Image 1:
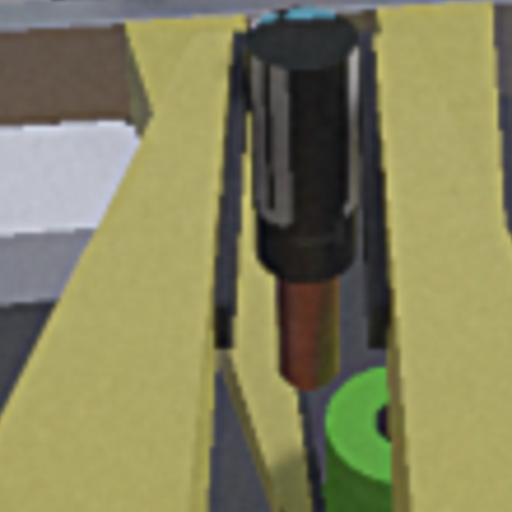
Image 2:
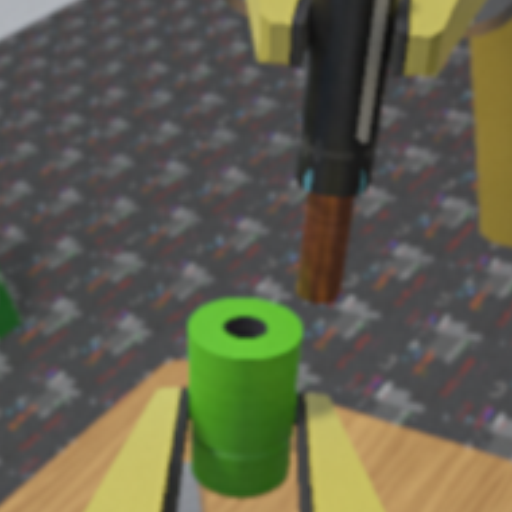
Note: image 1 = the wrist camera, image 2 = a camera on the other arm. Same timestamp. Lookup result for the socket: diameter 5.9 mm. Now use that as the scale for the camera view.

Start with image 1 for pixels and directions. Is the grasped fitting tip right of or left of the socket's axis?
left
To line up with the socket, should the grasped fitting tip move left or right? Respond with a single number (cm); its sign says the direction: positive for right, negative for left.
0.89
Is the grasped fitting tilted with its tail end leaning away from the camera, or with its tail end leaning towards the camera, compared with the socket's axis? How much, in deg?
towards, 0.8 degrees
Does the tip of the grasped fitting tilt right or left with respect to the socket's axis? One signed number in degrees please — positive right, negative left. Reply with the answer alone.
1.3
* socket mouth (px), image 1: [406, 422]
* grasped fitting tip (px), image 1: [308, 368]
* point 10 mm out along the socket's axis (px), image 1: [411, 342]
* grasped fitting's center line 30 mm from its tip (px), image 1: [302, 90]
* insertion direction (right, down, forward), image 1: [-0.02, 0.80, 0.61]
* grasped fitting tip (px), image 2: [318, 293]
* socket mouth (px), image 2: [245, 327]
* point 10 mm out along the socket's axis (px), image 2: [248, 255]
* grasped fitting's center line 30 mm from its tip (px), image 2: [352, 24]
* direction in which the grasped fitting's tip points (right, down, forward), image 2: [-0.08, 0.76, 0.65]
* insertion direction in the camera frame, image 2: [-0.05, 0.75, 0.66]
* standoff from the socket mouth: 0.61 cm
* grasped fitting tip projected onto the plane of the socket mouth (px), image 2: [314, 337]
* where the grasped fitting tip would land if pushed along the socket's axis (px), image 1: [308, 417]
